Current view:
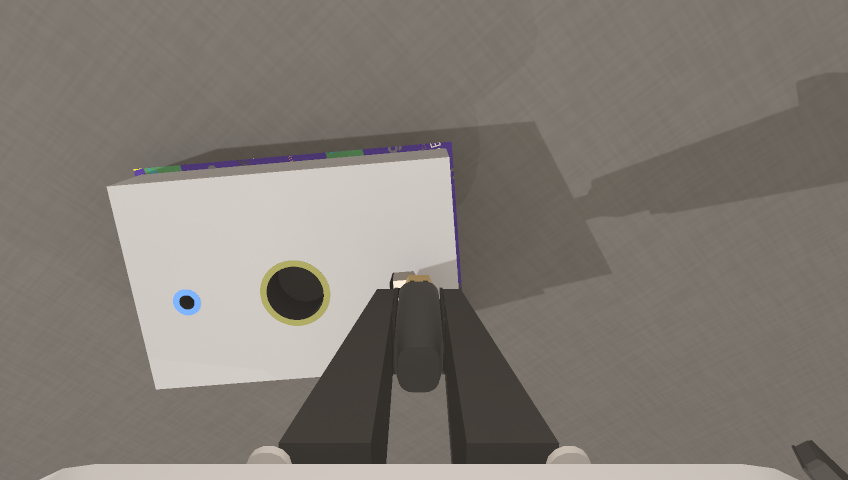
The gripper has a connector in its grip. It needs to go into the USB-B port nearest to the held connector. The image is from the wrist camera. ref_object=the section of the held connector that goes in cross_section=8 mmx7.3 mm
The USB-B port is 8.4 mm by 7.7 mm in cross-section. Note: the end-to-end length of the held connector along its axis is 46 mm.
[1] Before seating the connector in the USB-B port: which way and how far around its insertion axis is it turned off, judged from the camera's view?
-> clockwise 5°
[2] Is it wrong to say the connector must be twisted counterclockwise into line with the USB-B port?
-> No
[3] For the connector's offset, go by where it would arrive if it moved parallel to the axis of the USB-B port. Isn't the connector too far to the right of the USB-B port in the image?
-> Yes
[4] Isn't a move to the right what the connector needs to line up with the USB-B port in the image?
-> No
